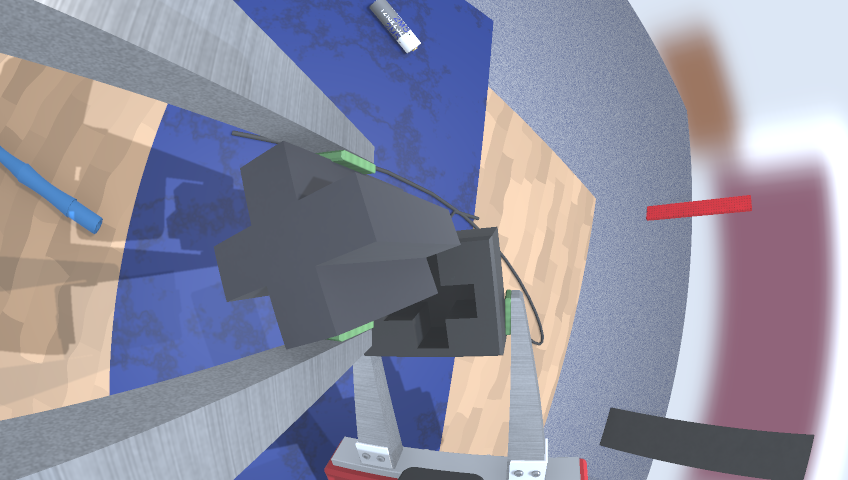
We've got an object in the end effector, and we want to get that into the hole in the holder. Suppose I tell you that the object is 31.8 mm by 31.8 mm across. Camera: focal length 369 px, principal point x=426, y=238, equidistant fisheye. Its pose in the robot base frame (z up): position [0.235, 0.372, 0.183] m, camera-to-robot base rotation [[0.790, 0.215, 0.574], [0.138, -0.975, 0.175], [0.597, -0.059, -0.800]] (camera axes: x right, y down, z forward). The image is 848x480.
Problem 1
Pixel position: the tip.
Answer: x=404, y=246
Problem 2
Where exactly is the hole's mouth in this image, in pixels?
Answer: x=426, y=303
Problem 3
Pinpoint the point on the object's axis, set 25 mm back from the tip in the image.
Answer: x=365, y=245
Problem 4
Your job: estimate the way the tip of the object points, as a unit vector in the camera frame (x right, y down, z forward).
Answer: [0.30, 0.03, 0.95]
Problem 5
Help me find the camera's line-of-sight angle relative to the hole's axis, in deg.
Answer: 25°
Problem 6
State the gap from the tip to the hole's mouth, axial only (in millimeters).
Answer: 10.9 mm
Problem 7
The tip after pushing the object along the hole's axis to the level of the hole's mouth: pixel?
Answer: x=415, y=240
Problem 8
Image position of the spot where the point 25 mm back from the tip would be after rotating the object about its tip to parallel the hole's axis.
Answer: x=368, y=266
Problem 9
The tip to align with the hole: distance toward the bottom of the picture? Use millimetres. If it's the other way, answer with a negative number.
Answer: 21.0
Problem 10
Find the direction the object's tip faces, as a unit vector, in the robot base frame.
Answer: [0.79, 0.18, -0.59]
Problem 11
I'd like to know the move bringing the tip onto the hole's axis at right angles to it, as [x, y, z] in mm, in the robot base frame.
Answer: [8.7, -19.4, -1.3]
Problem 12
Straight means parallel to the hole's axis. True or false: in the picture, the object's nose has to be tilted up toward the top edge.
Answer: True
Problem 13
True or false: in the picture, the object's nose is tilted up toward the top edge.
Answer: False
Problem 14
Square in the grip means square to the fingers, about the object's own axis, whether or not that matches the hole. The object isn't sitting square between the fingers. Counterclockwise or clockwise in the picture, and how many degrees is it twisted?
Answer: Counterclockwise, 20°
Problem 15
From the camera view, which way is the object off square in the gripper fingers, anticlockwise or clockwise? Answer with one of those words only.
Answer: anticlockwise
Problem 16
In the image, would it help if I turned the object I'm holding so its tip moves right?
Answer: No
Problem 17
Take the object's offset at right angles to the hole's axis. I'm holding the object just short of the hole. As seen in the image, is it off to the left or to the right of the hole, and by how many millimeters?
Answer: To the left, 3.6 mm
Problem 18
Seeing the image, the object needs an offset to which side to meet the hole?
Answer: The right
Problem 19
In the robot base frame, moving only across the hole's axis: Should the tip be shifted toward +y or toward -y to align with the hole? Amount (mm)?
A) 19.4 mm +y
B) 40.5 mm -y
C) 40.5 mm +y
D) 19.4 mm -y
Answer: D
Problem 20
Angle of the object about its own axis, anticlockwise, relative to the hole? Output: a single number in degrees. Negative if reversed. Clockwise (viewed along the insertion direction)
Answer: 15
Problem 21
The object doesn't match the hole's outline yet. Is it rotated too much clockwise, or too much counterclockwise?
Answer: It's rotated too much counterclockwise.
